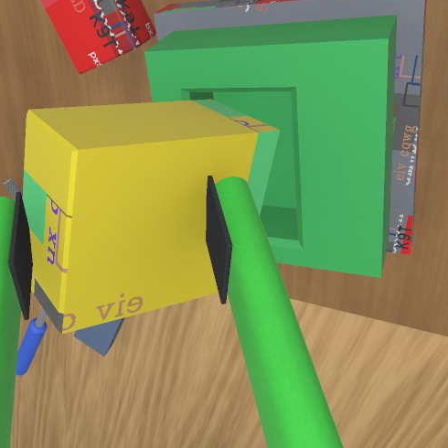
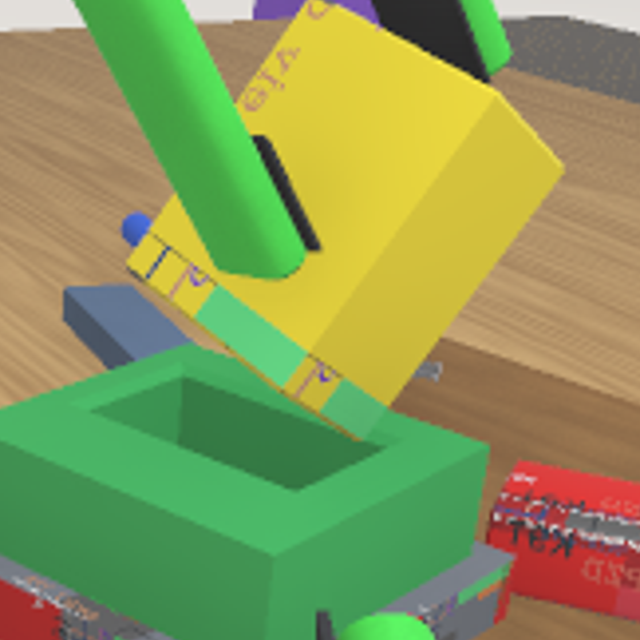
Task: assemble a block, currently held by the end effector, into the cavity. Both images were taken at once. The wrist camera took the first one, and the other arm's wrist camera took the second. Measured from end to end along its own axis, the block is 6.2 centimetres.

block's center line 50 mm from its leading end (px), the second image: [400, 131]
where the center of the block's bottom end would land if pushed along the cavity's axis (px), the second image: [233, 420]
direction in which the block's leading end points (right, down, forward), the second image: [-0.58, 0.79, 0.21]
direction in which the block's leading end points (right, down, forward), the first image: [0.88, -0.11, 0.47]
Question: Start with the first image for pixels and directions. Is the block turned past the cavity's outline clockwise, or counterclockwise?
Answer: clockwise
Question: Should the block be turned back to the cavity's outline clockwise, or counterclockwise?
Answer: counterclockwise
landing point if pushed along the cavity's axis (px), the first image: [242, 170]
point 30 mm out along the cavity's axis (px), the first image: [211, 219]
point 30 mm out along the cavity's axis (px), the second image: [247, 270]
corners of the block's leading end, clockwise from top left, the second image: [128, 271], [206, 323], [354, 440], [278, 392]
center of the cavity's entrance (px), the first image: [242, 170]
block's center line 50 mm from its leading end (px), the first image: [82, 214]
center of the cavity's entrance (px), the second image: [234, 421]
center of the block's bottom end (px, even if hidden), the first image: [229, 191]
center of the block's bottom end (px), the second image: [239, 354]
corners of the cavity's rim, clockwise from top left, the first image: [187, 94], [289, 93], [296, 243], [205, 232]
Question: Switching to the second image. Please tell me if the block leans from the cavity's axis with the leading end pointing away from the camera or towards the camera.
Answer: towards
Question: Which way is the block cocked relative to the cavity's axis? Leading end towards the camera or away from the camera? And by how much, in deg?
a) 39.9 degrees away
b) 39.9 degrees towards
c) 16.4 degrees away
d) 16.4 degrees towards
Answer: d
